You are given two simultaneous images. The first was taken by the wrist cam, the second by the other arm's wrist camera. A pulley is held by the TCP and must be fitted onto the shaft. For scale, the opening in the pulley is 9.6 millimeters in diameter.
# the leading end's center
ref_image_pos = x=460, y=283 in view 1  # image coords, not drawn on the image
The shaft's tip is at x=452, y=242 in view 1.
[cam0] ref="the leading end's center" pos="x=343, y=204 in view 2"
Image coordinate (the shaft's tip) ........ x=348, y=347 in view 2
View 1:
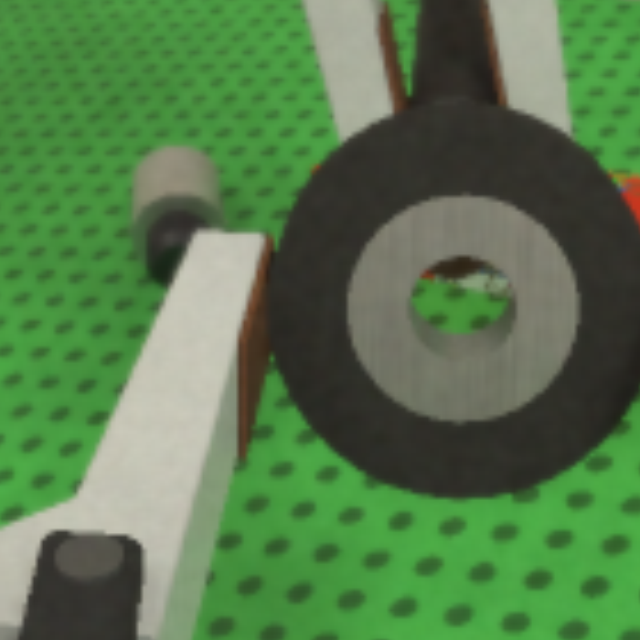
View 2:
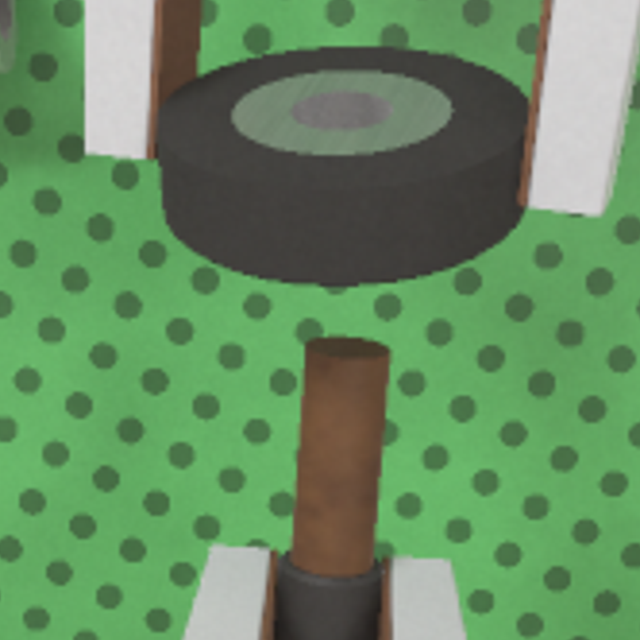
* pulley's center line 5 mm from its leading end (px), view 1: x=461, y=296
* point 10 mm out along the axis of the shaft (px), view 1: x=451, y=291
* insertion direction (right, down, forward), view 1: [0.05, -0.37, 0.93]
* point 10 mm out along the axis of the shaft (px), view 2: x=355, y=250
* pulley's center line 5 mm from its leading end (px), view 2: x=342, y=156
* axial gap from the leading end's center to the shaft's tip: 15.1 mm
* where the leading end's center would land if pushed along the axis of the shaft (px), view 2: x=332, y=355
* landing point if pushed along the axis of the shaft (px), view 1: x=461, y=209
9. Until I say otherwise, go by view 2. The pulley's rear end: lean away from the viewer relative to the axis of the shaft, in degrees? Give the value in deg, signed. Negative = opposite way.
-16
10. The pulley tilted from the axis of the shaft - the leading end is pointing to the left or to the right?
right
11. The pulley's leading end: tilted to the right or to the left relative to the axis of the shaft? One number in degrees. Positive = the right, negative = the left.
5
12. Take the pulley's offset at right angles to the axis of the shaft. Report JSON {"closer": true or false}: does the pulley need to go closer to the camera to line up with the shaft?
{"closer": false}
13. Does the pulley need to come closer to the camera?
No.
